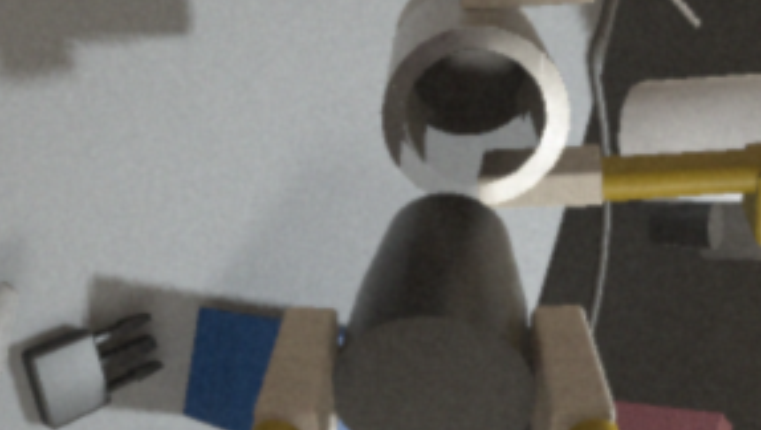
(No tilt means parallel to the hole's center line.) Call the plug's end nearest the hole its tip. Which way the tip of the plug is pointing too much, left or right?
It points too much to the right.
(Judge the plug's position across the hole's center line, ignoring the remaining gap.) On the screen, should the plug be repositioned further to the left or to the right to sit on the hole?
It should be repositioned further to the right.
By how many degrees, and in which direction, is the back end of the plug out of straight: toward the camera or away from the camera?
5°, away from the camera
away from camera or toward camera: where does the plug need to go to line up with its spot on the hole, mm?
toward camera, 18 mm
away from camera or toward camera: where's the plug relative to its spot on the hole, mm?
away from camera, 18 mm
